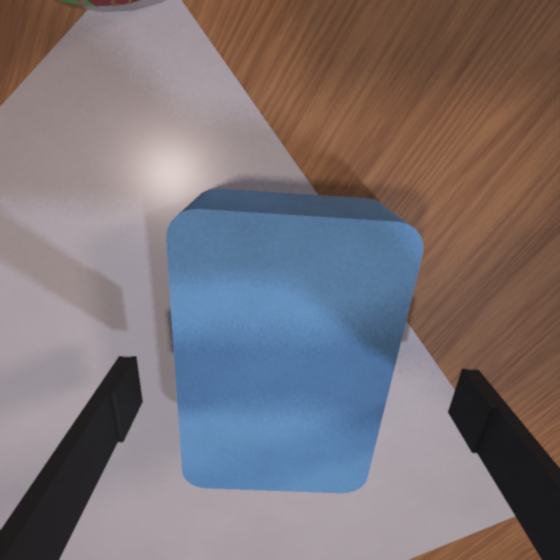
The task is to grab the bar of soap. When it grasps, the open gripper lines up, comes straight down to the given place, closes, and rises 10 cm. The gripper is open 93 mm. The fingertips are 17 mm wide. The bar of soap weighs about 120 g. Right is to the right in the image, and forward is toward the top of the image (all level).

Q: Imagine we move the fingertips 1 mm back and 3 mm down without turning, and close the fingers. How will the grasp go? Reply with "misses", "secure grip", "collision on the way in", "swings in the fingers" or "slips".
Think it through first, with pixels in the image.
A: Open fingertips: (144, 375) and (448, 386)
Their height above the table: 20 mm
Way in: clear.
The fingers overlap it by 7 mm from their tips.
Width at the pads: 60 mm
Once gripped, the pads press on it head-on.
Weight: about 120 g
Center of mass: (283, 350), 6 mm horizontally from the middle of where it's gripped
The pads can hold that.
Answer: secure grip
